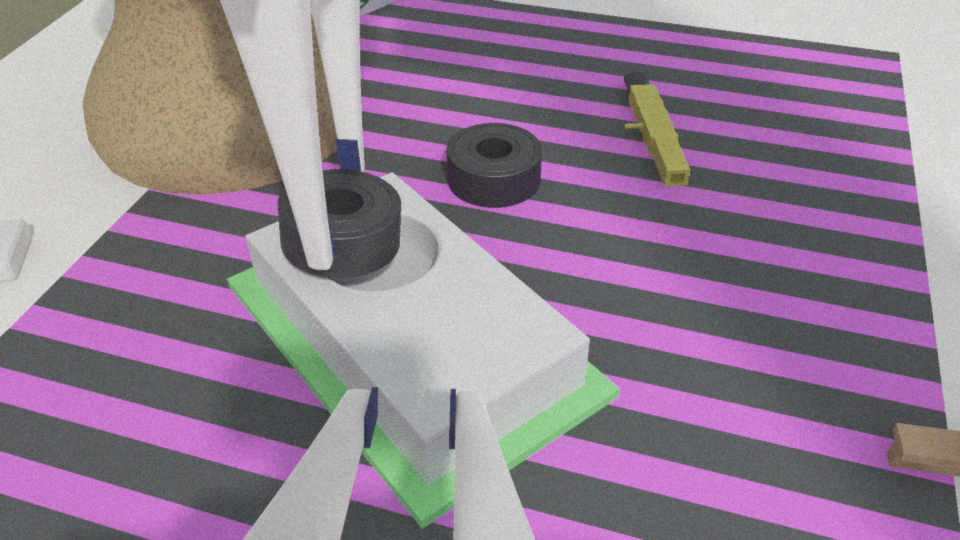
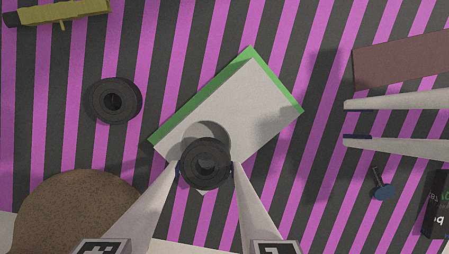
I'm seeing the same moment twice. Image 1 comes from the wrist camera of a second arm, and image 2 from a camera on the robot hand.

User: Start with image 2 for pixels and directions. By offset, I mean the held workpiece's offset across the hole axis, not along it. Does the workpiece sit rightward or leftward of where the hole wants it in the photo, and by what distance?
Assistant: Rightward, 3.3 mm
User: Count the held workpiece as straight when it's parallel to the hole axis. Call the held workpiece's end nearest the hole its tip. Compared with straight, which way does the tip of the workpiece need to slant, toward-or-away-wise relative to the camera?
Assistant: Toward the camera
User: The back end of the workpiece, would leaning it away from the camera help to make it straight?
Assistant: Yes
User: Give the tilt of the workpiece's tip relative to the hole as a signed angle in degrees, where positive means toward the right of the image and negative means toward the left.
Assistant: +4°
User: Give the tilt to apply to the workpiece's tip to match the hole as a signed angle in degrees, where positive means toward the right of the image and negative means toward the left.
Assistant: -4°
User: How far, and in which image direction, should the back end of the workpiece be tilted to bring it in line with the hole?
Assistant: 4° to the right
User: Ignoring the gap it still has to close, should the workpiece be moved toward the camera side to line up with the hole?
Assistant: Yes
